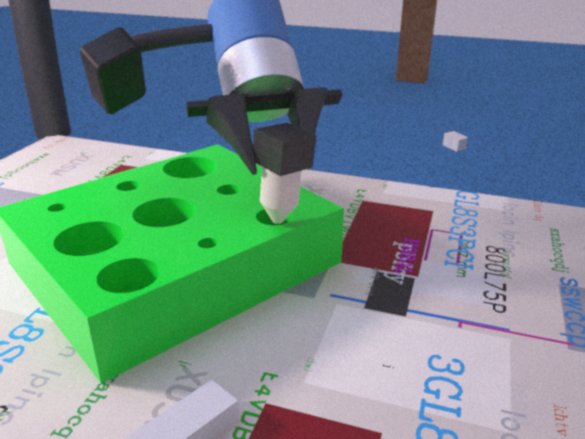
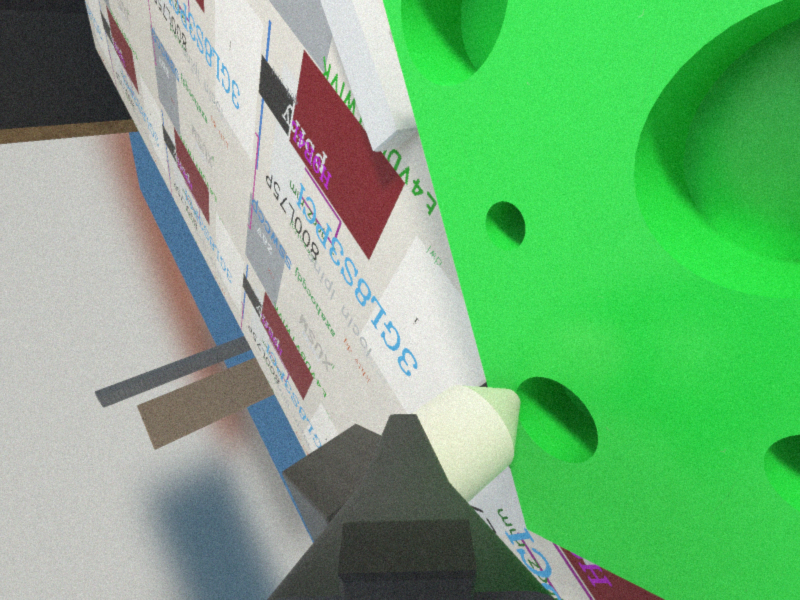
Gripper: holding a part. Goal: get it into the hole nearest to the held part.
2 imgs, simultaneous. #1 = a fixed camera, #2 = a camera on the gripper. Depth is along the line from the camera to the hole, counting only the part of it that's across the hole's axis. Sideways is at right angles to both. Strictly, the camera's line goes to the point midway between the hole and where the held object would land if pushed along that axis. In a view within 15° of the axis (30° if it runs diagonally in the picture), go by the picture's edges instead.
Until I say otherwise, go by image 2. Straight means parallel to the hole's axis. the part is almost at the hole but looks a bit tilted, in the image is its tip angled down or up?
its tip is angled up.
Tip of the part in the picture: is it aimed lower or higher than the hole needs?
higher
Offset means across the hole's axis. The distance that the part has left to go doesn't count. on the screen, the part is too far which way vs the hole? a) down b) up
b
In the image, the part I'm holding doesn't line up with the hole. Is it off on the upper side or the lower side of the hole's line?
upper
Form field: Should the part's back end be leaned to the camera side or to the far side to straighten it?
The back end should be leaned 4° to the camera side.
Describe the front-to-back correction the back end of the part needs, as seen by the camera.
Leaning toward the camera
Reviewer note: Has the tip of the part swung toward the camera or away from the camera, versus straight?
The tip has swung 4° toward the camera.
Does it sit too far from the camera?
Yes.
